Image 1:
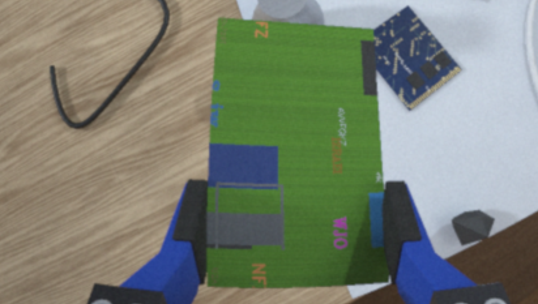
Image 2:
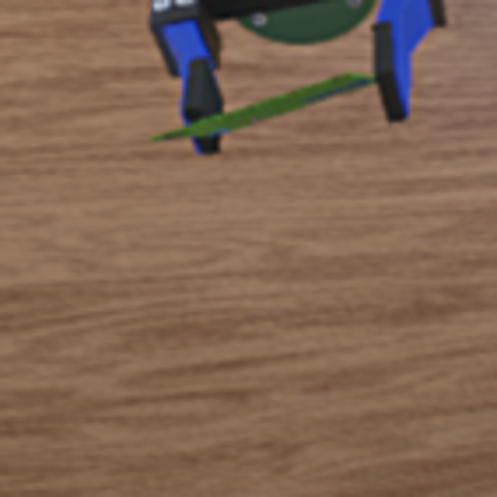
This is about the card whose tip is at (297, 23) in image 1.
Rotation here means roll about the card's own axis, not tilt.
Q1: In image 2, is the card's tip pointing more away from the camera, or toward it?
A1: Toward
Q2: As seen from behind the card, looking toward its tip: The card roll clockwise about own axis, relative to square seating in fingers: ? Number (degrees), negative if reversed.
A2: 8
